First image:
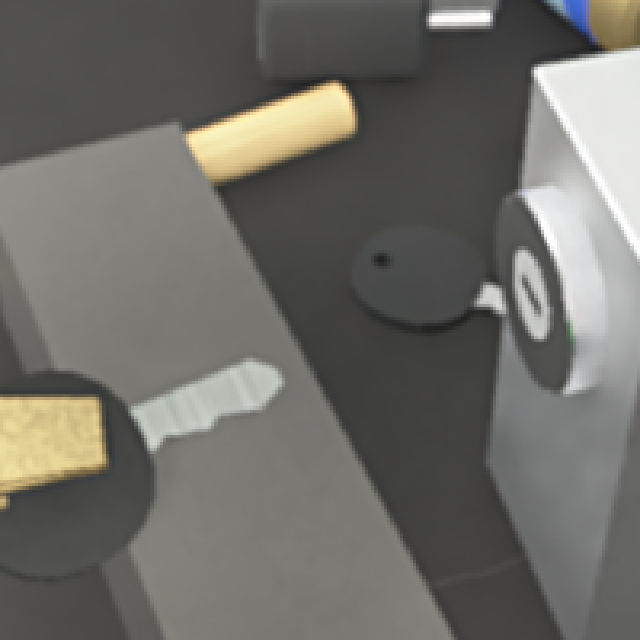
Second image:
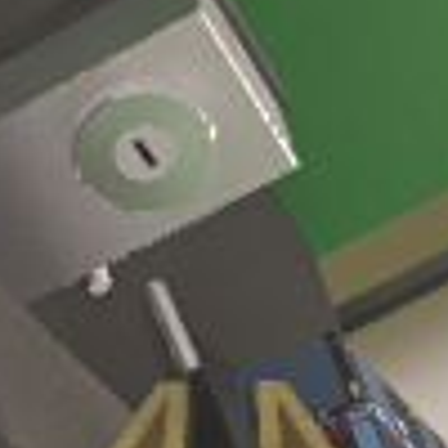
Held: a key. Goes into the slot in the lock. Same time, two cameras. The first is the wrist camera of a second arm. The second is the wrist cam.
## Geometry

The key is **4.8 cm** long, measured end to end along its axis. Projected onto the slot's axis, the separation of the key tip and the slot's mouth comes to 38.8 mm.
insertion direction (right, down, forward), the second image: [-0.12, -0.39, 0.91]
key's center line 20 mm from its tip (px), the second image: (190, 372)
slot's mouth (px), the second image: (145, 153)

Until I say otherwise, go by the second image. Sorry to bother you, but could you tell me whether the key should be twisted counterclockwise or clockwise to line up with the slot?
Counterclockwise

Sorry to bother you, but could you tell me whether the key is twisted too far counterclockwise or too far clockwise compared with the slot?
Clockwise
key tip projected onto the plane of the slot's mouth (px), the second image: (140, 169)
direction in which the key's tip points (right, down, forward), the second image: [-0.36, -0.56, 0.75]

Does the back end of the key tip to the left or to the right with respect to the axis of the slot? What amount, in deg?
14° right

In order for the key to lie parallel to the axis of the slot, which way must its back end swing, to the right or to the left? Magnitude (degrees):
14° left

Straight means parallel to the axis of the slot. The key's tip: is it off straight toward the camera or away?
Toward, by 14°.

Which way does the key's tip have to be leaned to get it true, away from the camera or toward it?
Away
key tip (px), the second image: (151, 285)
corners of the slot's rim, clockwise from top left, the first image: (522, 271), (541, 308), (539, 318), (521, 281)

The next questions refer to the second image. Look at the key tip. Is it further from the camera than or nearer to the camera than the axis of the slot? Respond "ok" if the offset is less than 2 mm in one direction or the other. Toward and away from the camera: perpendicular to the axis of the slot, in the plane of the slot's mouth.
further

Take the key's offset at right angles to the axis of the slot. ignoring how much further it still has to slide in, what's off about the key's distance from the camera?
it's too far
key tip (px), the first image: (277, 377)
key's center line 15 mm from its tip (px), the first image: (184, 417)
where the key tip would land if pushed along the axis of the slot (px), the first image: (536, 321)
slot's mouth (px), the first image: (531, 294)
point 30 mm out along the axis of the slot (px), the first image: (332, 337)
